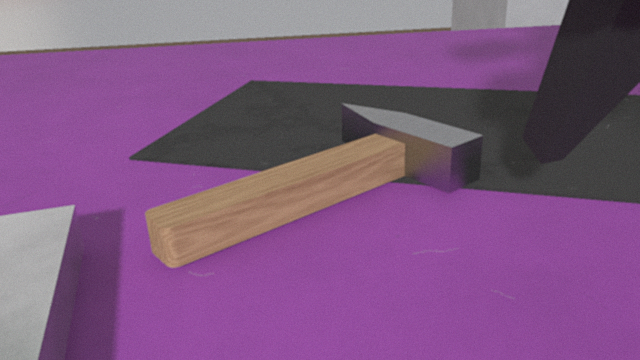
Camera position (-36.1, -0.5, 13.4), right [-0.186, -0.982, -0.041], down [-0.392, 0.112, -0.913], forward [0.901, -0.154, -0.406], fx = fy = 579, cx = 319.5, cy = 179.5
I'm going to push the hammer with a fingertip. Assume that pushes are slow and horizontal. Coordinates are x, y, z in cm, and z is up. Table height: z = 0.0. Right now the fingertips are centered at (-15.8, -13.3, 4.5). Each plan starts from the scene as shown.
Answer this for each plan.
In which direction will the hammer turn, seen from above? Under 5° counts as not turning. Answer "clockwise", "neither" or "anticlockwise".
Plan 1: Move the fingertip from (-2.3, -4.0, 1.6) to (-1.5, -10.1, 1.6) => clockwise
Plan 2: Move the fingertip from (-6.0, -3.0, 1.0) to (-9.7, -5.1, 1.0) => anticlockwise
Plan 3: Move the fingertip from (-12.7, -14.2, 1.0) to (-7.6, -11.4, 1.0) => neither
